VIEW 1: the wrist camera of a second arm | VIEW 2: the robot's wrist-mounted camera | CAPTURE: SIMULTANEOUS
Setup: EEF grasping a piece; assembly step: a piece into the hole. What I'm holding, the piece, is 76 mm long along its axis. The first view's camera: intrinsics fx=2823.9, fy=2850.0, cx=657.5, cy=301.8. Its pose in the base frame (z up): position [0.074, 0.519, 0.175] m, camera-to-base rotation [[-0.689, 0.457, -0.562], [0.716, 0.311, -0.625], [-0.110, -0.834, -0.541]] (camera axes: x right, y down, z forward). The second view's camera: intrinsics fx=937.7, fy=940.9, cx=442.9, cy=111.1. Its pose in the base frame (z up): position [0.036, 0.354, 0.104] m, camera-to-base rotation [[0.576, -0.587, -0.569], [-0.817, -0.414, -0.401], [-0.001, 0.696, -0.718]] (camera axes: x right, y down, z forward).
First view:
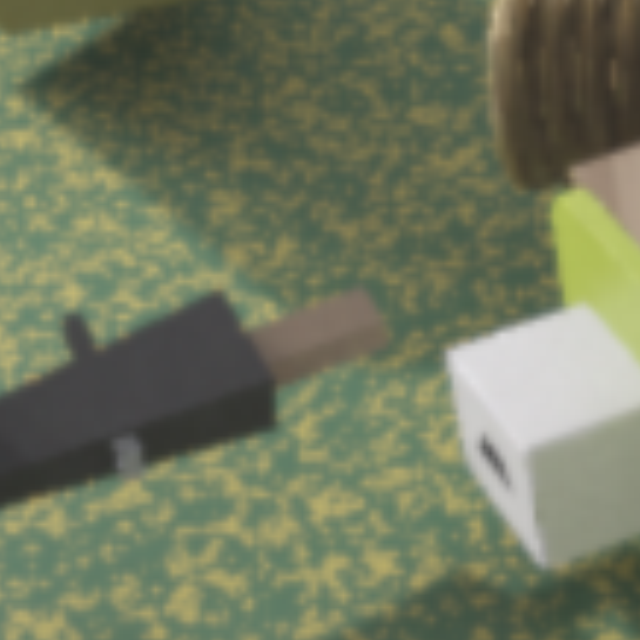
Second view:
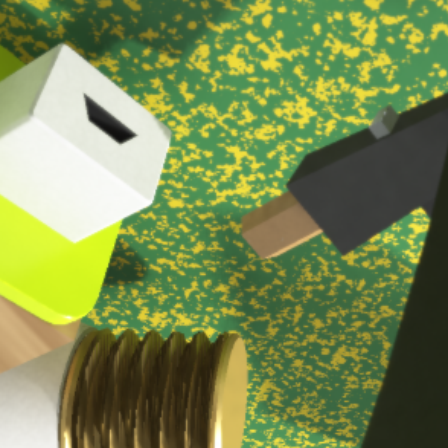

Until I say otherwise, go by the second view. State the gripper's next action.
Tilt the piece's tail end 3 degrees down in the image and 2 degrees away from the camera, pivoting on its tip. Twist it 20 degrees counterclockwise, as seen from its tail end. Shift the piece 24 mm up in the image and 14 mm toward the camera. Then push it straight in.
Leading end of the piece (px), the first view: [373, 310]
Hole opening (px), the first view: [494, 459]
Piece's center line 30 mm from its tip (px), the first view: [103, 414]
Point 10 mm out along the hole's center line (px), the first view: [399, 494]
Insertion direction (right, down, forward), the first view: [0.90, -0.31, 0.30]
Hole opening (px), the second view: [107, 123]
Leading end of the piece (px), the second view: [254, 242]
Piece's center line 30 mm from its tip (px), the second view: [412, 157]
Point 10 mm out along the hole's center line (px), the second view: [161, 93]
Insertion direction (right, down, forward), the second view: [-0.83, 0.40, 0.39]
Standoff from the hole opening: 2 mm
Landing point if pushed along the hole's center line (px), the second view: [244, 247]
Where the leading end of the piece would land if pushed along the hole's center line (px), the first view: [391, 304]
